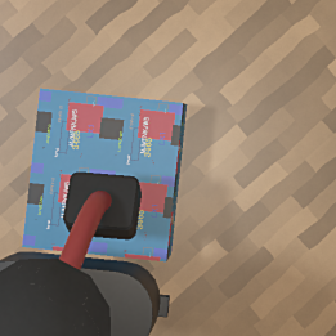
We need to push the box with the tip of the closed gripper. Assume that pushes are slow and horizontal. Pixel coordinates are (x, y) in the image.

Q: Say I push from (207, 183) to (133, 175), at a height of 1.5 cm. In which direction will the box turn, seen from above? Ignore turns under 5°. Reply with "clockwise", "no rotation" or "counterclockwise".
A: no rotation

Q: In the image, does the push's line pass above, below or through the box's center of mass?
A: Through it

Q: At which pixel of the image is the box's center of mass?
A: (107, 173)
